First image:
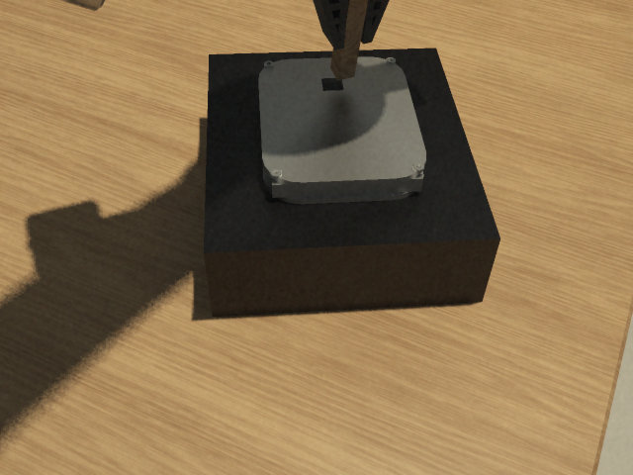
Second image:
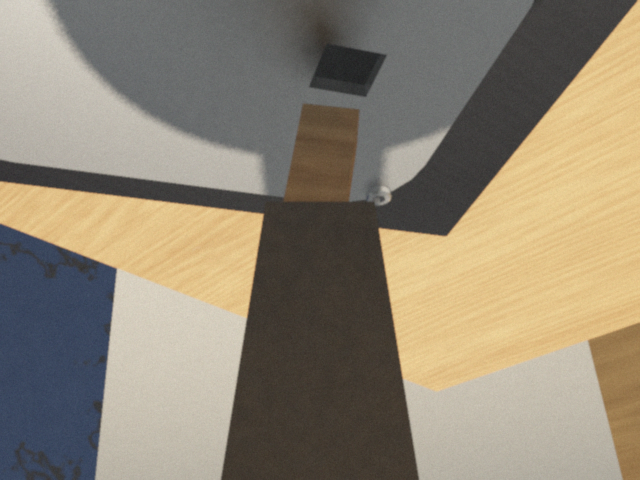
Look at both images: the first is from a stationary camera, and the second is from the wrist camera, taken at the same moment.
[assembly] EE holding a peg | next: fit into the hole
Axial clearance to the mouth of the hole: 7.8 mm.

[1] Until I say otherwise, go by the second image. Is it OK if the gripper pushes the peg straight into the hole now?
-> No. Tilt the peg's tail end 11° right, pivoting on its tip. Roll it 17° clockwise, as seen from its tail end. Move the peg 3.2 mm right and 3.2 mm to the near side. Then guide it straight in.
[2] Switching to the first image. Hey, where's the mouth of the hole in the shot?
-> [332, 84]
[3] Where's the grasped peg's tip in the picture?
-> [342, 72]
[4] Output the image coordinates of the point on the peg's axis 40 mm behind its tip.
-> [353, 5]
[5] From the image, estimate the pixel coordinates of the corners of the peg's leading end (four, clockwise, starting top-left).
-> [330, 68], [347, 64], [354, 77], [337, 81]
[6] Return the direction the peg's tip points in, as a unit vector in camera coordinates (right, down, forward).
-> [-0.09, 0.54, 0.83]
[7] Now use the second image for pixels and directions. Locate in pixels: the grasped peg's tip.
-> [330, 123]
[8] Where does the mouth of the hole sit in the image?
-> [347, 71]
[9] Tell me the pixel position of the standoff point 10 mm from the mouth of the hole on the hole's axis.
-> [351, 119]
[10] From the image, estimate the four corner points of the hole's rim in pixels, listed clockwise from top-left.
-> [326, 43], [387, 54], [366, 97], [308, 87]
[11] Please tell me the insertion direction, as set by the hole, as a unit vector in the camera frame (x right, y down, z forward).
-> [-0.05, -0.85, 0.52]
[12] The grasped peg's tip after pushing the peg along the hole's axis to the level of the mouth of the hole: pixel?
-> [328, 86]
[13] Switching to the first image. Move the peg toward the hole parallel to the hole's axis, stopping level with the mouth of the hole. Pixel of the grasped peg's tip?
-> [341, 86]
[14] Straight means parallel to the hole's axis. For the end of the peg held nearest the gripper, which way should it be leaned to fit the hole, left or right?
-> left
